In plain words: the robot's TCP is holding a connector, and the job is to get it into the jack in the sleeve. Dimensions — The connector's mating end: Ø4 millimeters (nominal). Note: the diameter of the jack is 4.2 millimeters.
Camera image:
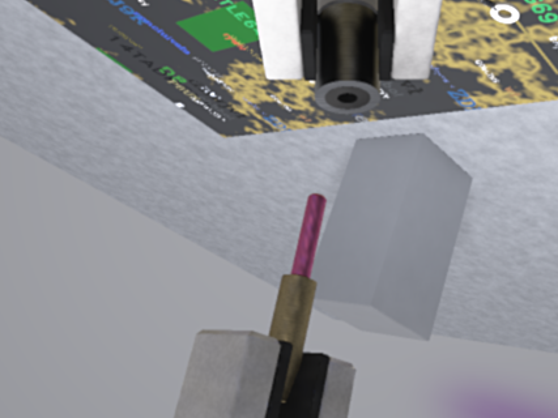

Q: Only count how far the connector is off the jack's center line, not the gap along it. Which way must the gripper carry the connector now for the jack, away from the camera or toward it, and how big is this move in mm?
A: Toward the camera, 11 mm.
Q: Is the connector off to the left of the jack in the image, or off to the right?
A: It's off to the left.
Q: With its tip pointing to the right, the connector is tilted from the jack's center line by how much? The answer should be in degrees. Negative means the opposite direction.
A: 10.5
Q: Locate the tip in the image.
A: (317, 195)
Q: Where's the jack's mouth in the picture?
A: (347, 98)
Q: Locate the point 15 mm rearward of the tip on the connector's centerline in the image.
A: (302, 265)
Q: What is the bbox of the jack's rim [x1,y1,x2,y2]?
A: [337, 92, 357, 103]
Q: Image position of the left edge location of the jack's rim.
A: (337, 97)
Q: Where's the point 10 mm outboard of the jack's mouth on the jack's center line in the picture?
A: (347, 141)
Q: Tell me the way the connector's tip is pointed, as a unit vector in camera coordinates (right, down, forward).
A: [0.19, -0.90, 0.40]
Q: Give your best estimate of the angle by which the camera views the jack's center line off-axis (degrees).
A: 59.9°
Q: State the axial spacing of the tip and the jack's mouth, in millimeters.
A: 17 mm
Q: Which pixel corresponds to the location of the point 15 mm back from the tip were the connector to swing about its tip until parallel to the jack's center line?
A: (316, 265)
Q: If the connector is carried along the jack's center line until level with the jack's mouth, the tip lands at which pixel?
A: (319, 122)
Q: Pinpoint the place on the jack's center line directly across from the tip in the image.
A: (347, 174)
